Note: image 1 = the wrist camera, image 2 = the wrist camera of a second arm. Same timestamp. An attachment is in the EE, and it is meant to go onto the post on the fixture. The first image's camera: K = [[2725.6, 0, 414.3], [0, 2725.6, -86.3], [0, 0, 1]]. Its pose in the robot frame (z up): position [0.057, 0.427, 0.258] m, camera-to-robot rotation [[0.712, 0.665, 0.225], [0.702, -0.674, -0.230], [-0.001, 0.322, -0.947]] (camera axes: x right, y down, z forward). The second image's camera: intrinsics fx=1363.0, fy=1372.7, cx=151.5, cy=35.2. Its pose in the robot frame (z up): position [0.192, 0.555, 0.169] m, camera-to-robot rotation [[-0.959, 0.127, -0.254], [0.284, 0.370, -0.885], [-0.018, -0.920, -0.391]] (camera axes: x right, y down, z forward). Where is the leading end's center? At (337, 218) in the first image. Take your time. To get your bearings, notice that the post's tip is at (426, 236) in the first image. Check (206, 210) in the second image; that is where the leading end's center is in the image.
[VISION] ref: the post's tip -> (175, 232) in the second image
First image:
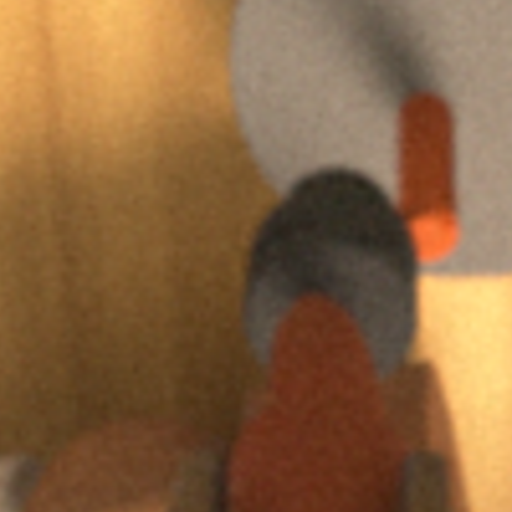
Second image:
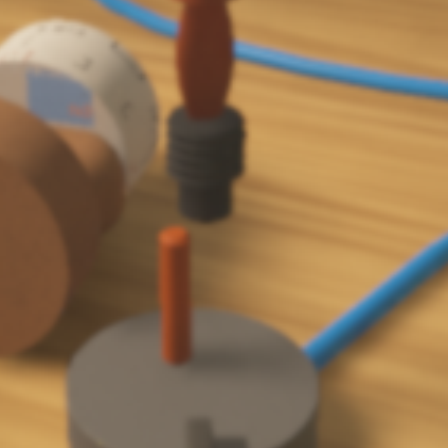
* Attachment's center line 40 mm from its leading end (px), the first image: (322, 454)
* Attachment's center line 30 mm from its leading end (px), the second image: (205, 58)
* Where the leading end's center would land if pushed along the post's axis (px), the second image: (206, 215)
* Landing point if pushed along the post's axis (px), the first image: (338, 213)
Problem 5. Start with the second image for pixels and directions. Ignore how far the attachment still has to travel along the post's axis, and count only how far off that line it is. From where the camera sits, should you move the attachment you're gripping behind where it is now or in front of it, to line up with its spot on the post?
In front
